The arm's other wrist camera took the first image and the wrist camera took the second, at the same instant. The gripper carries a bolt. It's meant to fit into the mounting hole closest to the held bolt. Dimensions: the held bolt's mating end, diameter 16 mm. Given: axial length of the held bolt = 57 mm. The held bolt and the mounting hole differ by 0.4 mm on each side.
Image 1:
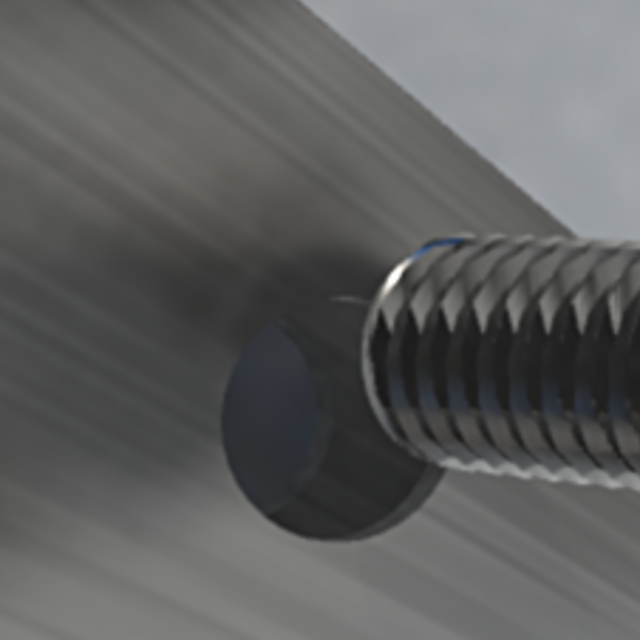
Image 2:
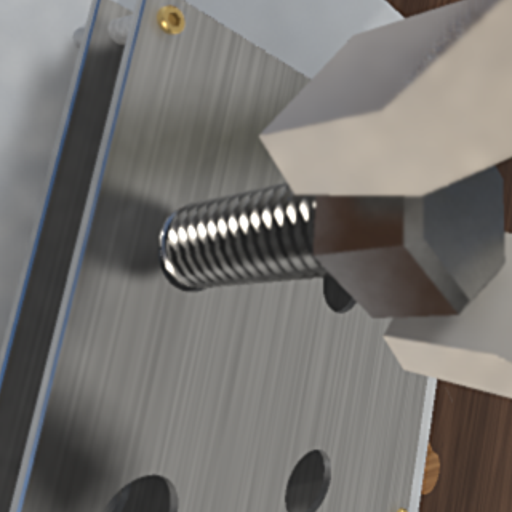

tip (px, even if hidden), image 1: (454, 351)
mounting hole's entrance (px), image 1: (347, 420)
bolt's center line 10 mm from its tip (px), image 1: (568, 359)
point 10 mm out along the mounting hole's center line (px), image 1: (435, 424)
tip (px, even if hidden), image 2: (196, 245)
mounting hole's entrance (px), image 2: (196, 249)
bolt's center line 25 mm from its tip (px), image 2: (294, 230)
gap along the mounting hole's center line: 7 mm
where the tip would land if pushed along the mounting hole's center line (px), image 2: (171, 243)
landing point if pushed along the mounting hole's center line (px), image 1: (392, 350)
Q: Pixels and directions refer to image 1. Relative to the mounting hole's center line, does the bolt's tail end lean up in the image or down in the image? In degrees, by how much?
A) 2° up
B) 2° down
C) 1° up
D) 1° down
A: B
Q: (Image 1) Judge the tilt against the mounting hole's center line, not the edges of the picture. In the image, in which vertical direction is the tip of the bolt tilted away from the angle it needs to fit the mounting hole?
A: Up
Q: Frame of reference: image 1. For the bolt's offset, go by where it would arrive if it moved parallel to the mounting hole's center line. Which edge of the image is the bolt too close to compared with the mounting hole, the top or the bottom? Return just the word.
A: top
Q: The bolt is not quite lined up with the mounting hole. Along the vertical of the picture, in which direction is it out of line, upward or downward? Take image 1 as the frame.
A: Upward
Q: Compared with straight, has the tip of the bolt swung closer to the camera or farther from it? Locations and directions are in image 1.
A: closer
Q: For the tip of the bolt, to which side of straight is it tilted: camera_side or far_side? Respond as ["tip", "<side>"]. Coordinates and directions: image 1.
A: ["tip", "camera_side"]
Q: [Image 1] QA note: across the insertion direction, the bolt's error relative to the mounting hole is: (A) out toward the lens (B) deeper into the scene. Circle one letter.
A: B
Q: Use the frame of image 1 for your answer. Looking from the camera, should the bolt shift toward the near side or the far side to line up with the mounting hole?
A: Near side
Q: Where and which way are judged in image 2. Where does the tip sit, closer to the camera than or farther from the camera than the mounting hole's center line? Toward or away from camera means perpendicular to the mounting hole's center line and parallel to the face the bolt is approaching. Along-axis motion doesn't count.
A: closer
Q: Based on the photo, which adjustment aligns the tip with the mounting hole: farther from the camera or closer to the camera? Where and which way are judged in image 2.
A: farther
